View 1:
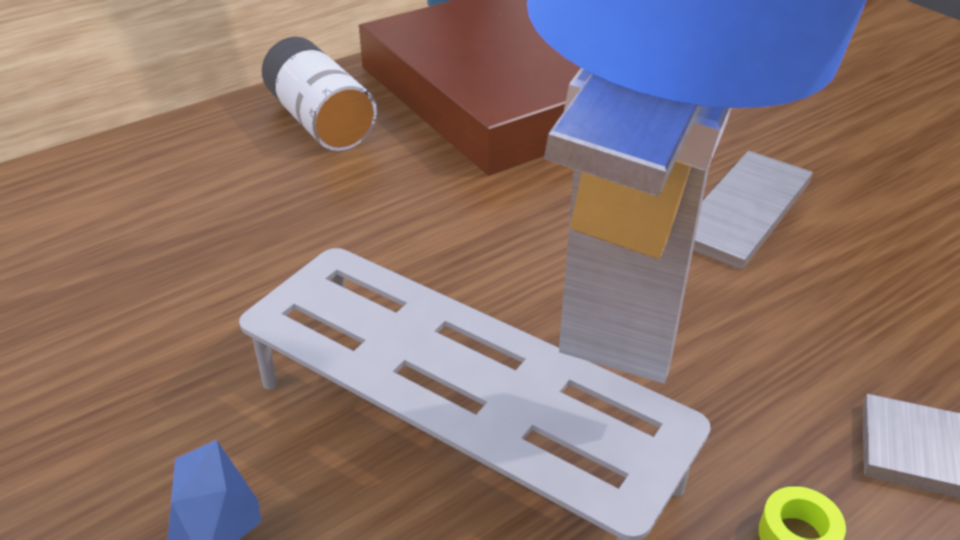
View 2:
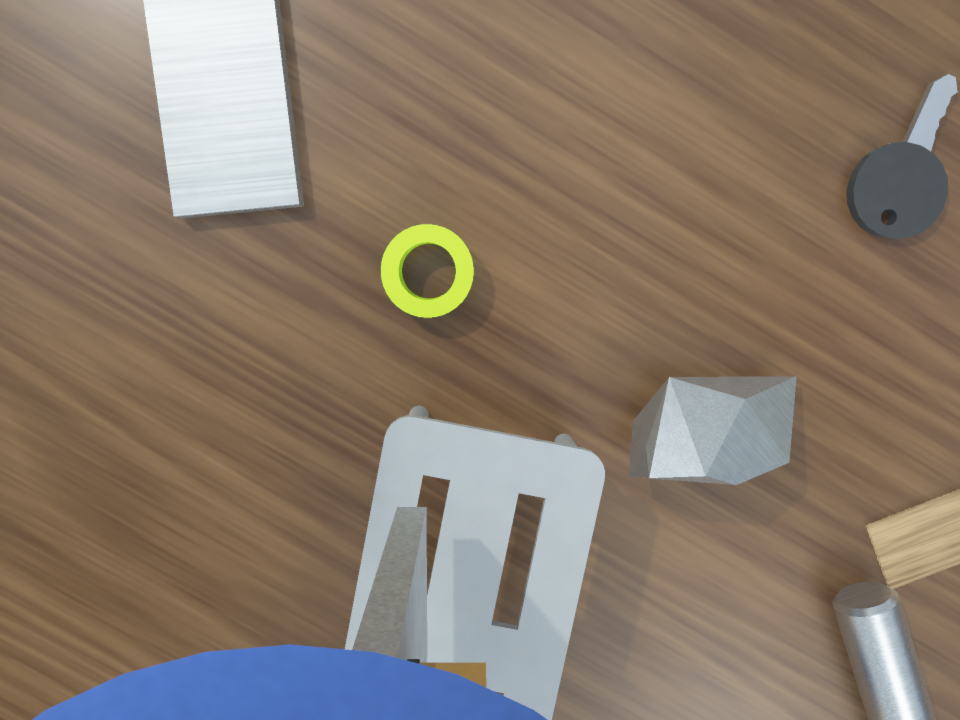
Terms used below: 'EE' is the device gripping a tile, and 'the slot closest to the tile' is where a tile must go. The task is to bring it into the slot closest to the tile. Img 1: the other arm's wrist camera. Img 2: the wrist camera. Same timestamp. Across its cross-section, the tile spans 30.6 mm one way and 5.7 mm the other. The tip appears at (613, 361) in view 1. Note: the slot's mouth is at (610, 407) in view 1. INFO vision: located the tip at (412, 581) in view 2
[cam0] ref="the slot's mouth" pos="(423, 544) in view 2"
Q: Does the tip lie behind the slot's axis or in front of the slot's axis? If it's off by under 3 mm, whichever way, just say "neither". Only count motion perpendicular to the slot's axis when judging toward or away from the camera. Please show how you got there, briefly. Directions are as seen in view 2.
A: View 2: tip at (412, 581), slot at (423, 544)
View 1: tip at (613, 361), slot at (610, 407)
Let g be the gap along the axis, d the offset away from view 2's camera, and s the offset to the right in view 2
s ≈ -0.9 mm
In view 2 it looks 7.4 mm out along the axis: 0.35 g + 0.94 d + 0.01 s = 7.4
In view 1 it looks 12.8 mm out along the axis: 0.67 g + 0.27 d - 0.69 s = 12.8
Solving: g = 17.6 mm, d = 1.3 mm
=> neither

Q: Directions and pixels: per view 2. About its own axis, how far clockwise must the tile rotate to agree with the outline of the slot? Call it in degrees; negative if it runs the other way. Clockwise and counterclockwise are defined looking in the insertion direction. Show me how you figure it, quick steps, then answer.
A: Across its tip, its midline runs from (398, 581) to (426, 581)
Matched to the slot, that would run from (398, 578) to (426, 584)
So it's rolled about 11° anticlockwise
=> 11

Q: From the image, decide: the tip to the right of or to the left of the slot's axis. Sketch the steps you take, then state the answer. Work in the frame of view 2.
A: Tip at (412, 581), slot at (423, 544)
Gap along the axis ≈ 17.6 mm
Pushed straight in, it lands at (418, 549)
Its miss has a component of 3.9 px to the left
Scale that way ≈ 4.51 px/mm
Offset = 3.9 / 4.51 = 0.9 mm
=> left
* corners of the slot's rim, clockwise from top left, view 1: (569, 379), (663, 423), (653, 437), (559, 391)
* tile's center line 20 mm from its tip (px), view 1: (620, 308)
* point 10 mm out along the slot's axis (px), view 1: (613, 383)
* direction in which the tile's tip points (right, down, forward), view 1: [0.00, 0.77, 0.64]
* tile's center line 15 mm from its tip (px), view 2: (406, 615)
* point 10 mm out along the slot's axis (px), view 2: (420, 561)
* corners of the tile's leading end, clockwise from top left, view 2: (397, 506), (426, 506), (427, 654), (399, 654)
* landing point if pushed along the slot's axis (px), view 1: (607, 403)

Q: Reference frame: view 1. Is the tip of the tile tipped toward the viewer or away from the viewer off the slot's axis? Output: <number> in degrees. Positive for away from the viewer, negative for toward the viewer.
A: 0
